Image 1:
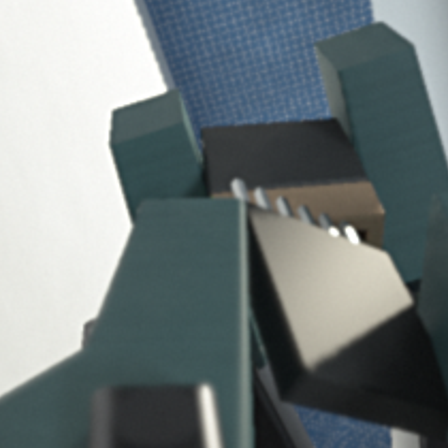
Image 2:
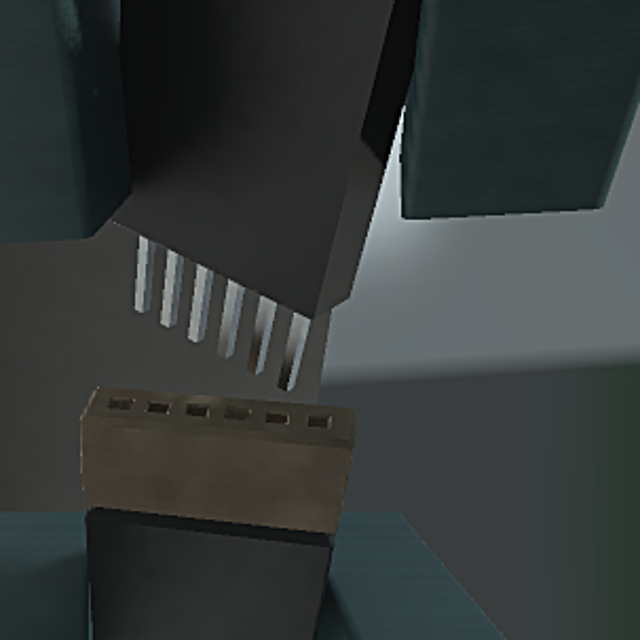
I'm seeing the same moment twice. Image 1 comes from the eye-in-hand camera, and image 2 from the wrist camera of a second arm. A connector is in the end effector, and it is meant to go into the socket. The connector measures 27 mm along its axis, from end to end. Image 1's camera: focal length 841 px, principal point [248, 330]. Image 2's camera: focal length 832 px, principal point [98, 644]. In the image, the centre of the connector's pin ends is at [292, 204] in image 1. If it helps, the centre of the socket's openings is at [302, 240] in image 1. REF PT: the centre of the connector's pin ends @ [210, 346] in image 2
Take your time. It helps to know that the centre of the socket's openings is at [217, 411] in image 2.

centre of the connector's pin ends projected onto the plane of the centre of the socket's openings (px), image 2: [208, 370]
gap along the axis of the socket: 2 mm
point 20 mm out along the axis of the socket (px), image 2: [243, 27]

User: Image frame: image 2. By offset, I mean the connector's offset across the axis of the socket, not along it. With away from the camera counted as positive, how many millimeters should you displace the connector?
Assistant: -6 mm

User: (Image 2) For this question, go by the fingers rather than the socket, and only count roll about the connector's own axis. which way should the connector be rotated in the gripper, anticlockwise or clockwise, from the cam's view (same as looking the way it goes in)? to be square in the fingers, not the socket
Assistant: anticlockwise

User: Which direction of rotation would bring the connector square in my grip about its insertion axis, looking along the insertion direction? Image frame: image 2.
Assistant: Counterclockwise

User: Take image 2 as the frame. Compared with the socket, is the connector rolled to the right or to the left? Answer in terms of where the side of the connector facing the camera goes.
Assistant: left

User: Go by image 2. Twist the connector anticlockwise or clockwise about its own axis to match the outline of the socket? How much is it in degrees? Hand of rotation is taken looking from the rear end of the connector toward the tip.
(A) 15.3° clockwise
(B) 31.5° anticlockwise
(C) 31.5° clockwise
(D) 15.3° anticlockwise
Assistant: B

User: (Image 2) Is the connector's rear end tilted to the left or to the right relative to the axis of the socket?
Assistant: right
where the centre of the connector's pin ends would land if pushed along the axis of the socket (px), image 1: [289, 195]
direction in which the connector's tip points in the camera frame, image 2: [-0.04, 0.63, 0.77]

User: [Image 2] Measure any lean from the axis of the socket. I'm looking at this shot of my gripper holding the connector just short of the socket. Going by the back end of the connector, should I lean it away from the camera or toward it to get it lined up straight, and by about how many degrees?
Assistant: Away from the camera, 5.4°

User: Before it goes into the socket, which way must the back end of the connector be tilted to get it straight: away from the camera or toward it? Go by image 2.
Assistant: The back end must be tilted 5.4° away from the camera.
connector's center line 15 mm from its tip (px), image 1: [336, 306]
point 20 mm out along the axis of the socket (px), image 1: [341, 370]
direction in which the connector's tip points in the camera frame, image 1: [-0.21, -0.68, 0.70]
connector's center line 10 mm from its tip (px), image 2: [234, 189]

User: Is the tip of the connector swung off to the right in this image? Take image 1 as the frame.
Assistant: No.

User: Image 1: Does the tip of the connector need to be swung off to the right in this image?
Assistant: Yes.
